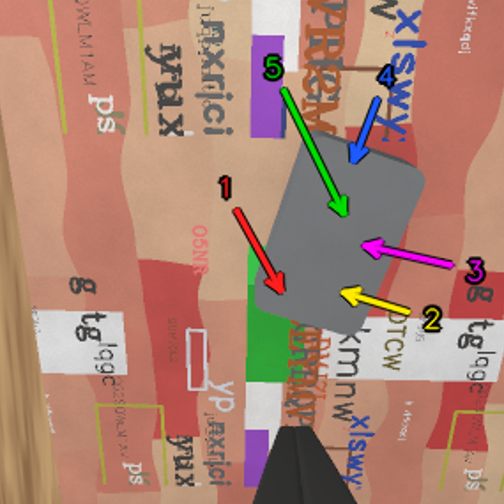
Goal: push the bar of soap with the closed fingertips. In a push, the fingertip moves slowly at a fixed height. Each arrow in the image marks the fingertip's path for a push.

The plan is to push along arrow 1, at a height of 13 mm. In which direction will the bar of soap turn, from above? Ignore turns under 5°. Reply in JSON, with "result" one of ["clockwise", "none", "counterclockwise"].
{"result": "counterclockwise"}

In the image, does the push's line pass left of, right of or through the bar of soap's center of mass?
Left of it
